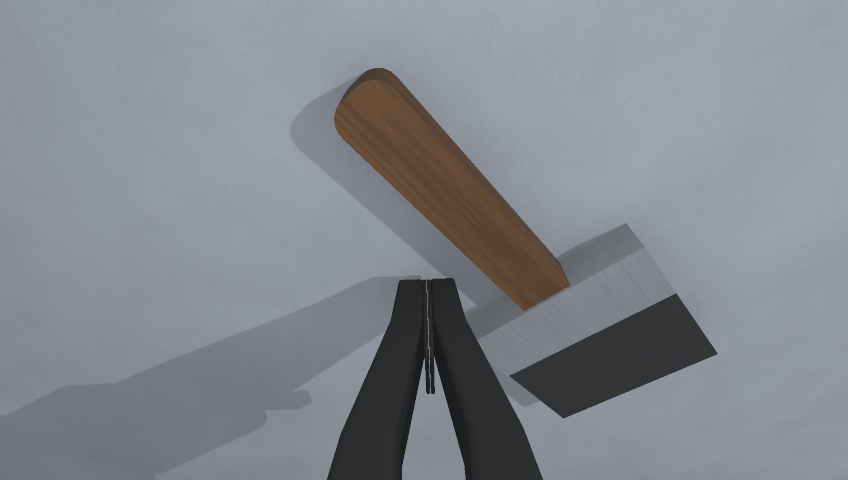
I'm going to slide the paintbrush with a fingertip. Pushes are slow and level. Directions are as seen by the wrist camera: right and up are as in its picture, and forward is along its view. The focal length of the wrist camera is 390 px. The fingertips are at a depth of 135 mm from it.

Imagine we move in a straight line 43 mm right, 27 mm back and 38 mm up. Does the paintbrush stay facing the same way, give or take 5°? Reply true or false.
false

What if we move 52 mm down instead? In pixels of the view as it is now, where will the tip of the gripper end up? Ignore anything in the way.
(427, 449)

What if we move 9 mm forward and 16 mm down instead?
(427, 338)
